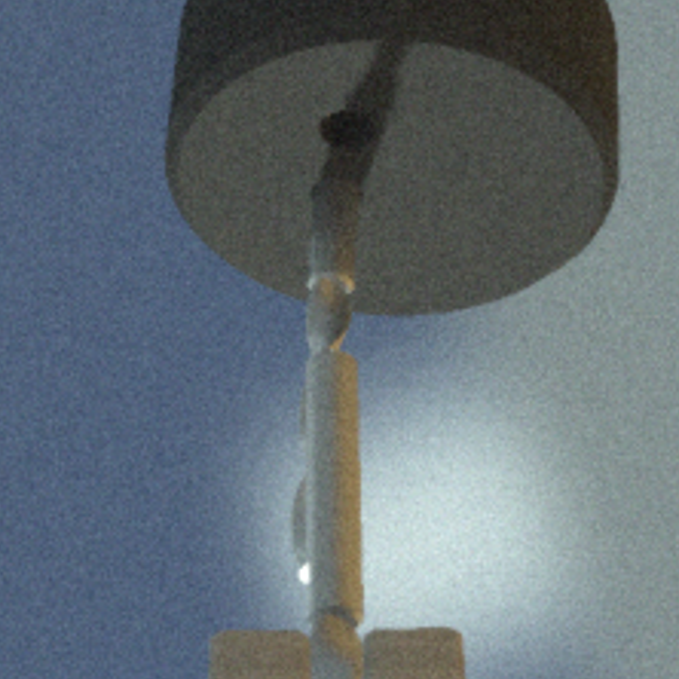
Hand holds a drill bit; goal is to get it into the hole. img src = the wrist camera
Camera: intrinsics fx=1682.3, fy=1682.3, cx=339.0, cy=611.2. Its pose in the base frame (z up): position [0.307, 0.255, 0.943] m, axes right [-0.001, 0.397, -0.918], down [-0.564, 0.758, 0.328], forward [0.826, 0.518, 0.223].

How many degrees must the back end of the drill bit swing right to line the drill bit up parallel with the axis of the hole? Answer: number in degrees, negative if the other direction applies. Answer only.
-4

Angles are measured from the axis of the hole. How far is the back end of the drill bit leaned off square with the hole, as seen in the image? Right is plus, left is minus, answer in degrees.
4°

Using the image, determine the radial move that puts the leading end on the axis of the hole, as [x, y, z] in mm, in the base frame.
[2.2, 3.2, 1.6]

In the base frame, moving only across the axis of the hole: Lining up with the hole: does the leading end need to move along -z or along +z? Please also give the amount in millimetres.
1.6 mm +z

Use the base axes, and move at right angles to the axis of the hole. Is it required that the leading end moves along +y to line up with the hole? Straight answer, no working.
Yes

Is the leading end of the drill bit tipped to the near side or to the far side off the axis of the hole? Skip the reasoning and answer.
Far side

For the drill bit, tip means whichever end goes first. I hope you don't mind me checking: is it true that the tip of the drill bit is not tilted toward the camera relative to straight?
Yes

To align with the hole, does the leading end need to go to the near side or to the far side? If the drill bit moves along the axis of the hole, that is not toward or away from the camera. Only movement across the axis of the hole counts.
Far side

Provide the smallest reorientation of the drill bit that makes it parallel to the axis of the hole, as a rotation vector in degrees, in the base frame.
[2, 4, -1]
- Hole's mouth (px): [346, 130]
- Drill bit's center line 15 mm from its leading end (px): [334, 520]
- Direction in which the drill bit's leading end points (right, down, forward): [-0.02, -0.89, 0.46]
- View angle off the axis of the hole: 50°
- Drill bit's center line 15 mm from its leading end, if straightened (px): [320, 525]
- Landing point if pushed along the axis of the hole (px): [348, 98]
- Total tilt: 5°
